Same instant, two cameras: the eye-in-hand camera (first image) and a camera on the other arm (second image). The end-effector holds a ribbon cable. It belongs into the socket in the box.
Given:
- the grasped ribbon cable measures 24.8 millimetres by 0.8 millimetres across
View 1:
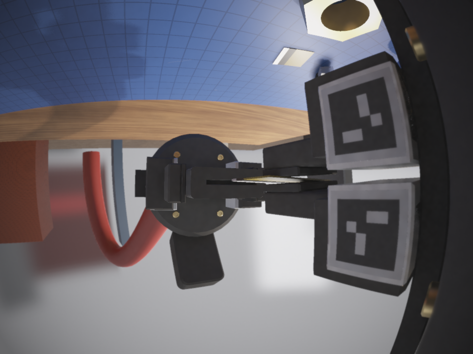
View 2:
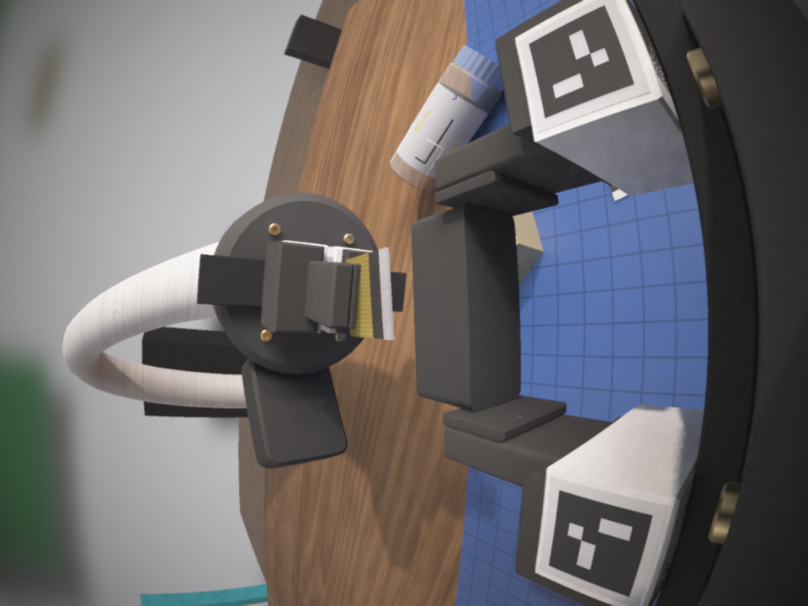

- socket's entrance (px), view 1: [232, 182]
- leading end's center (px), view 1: [260, 181]
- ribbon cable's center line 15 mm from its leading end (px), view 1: [283, 180]
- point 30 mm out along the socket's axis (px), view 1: [266, 180]
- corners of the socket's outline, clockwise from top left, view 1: [206, 179], [256, 180], [256, 184], [206, 184]
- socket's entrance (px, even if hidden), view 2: [441, 301]
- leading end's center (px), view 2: [390, 293]
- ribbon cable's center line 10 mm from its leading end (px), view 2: [371, 295]
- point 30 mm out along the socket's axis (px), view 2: [373, 305]
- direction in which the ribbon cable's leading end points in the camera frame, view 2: [0.57, -0.05, -0.82]
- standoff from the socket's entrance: 20.8 mm
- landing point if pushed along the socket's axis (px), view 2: [440, 288]
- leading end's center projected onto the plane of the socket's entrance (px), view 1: [238, 182]

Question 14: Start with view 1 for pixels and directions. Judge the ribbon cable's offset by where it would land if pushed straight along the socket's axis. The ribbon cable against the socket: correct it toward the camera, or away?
toward the camera

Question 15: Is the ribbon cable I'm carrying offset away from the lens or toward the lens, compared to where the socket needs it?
It's offset away from the lens.

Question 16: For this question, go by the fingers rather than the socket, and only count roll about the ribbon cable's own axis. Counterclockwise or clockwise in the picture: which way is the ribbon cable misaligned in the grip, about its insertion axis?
clockwise

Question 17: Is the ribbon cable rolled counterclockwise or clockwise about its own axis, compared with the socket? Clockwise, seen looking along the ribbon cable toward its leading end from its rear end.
clockwise

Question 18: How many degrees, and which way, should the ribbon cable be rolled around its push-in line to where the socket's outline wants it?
2° counterclockwise.

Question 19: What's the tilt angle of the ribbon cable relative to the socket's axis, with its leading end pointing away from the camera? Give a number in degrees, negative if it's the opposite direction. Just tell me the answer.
0

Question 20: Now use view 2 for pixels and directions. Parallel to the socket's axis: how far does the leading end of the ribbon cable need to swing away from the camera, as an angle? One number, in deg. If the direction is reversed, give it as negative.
0
